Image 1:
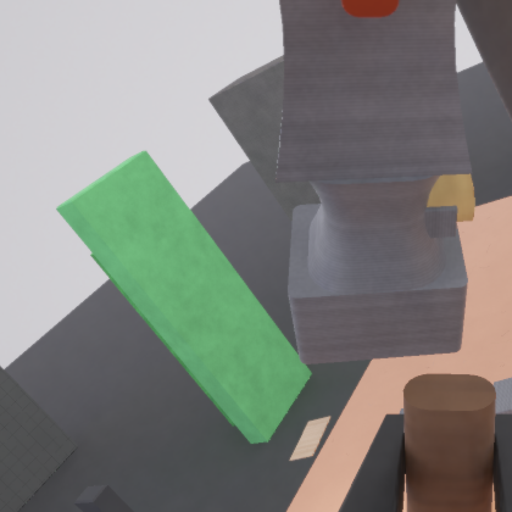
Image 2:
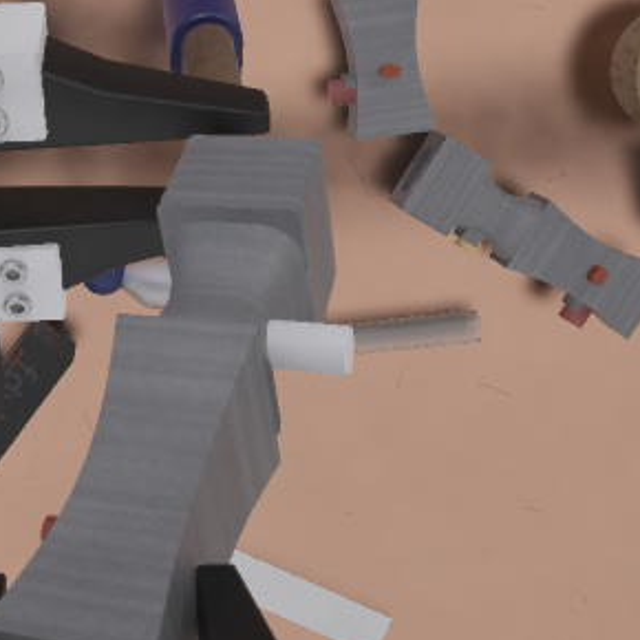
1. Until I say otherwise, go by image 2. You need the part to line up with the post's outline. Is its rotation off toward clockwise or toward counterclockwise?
It's off toward counterclockwise.

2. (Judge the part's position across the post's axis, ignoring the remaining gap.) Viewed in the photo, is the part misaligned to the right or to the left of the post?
Right

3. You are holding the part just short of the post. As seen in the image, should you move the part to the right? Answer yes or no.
No

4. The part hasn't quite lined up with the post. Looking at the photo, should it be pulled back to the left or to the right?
It should be pulled back to the left.

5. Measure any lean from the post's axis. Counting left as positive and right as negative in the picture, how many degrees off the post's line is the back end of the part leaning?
20°

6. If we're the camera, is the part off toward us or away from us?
toward us
